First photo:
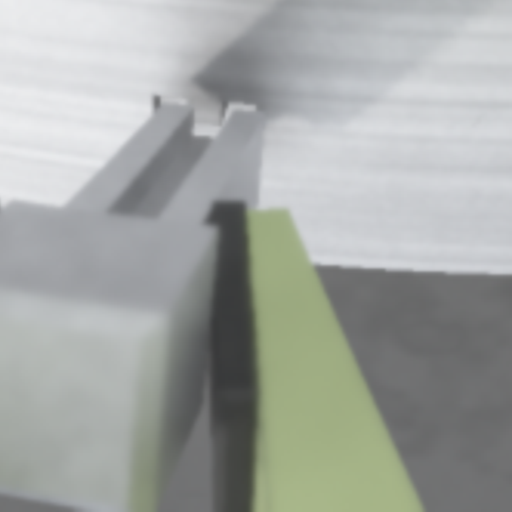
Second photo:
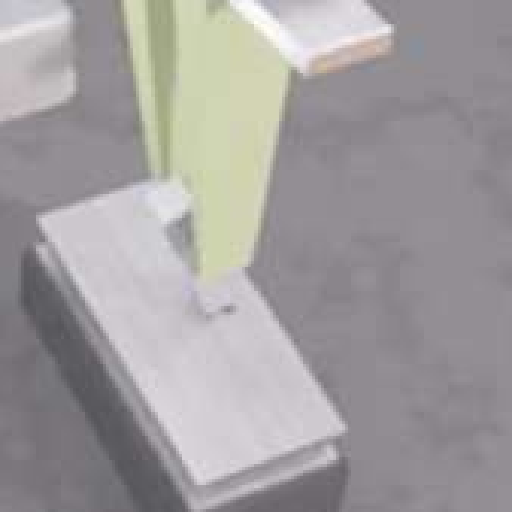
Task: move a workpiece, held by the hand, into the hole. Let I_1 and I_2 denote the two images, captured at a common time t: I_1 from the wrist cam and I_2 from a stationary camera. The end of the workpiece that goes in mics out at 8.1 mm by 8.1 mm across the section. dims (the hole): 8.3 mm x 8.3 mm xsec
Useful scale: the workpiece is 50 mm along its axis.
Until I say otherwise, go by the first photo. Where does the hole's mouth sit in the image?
(203, 141)
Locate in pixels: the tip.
(210, 154)
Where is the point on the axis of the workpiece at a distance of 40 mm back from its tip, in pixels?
(84, 335)
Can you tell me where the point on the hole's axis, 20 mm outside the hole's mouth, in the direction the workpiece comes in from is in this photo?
(145, 293)
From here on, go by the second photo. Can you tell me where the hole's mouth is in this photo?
(216, 305)
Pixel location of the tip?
(213, 297)
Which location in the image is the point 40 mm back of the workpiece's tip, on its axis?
(178, 218)
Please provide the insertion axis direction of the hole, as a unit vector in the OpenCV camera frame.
[-0.05, 0.56, 0.83]
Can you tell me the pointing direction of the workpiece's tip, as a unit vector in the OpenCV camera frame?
[0.27, 0.42, 0.86]
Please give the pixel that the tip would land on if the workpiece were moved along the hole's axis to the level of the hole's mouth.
(212, 303)
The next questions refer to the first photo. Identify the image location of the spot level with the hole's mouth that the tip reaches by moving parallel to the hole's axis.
(216, 137)
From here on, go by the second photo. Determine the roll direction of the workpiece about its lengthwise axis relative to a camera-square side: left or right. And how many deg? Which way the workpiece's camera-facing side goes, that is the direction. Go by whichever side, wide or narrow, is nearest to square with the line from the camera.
Hard to tell from this view: probably between 12.0° left and 19.0° right. I'd look again from closer, or from another side.
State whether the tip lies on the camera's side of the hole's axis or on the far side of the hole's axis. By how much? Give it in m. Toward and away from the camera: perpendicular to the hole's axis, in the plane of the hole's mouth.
Far side, 0.001 m
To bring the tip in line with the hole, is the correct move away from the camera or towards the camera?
Towards
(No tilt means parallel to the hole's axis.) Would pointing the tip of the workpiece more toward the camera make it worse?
No
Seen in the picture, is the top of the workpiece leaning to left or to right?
left
